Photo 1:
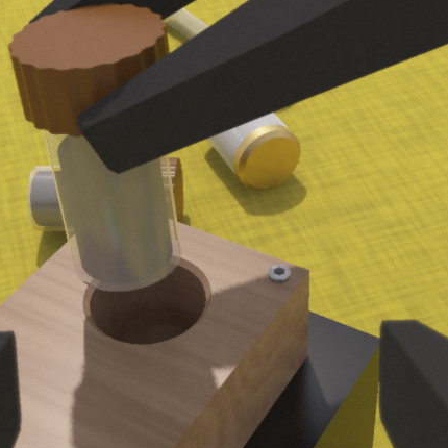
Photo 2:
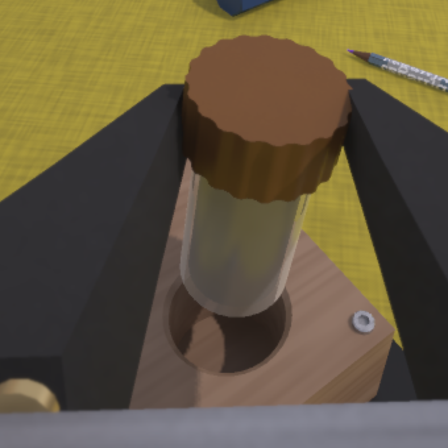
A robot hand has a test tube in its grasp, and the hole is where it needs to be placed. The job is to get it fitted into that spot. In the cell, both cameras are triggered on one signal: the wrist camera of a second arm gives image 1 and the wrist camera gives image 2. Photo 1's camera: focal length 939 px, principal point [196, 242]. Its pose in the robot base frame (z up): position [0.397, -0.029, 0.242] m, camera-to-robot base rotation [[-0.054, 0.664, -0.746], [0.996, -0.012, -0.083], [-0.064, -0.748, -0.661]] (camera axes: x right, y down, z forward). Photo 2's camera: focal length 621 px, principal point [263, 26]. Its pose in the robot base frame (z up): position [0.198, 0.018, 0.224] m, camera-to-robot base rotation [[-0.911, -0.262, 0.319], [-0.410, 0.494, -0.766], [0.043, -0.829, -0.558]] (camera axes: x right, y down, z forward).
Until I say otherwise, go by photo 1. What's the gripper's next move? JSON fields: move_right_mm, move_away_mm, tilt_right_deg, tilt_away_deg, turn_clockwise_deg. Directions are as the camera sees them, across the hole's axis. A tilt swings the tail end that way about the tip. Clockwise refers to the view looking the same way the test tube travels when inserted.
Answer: {"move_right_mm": 3.3, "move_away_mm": -0.4, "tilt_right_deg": 1, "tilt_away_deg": -6, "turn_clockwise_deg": 0}
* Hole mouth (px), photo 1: [147, 296]
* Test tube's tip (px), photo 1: [128, 260]
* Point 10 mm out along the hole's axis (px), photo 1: [142, 266]
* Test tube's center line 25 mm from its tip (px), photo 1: [111, 170]
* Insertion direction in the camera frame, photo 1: [0.06, 0.75, 0.66]
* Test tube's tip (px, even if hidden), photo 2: [233, 268]
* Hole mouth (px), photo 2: [227, 310]
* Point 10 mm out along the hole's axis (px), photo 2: [228, 285]
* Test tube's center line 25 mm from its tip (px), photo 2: [247, 198]
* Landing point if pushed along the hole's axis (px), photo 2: [232, 298]
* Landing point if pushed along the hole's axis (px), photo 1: [133, 297]
